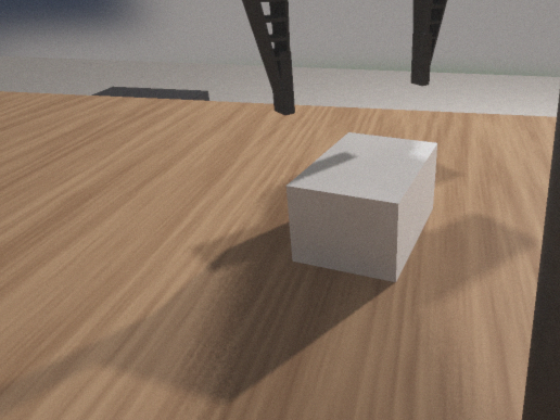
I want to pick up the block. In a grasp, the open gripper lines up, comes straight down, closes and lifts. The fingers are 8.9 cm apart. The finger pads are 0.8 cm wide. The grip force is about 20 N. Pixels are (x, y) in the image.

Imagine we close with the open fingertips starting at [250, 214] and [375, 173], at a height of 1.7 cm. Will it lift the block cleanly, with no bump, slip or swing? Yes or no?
No
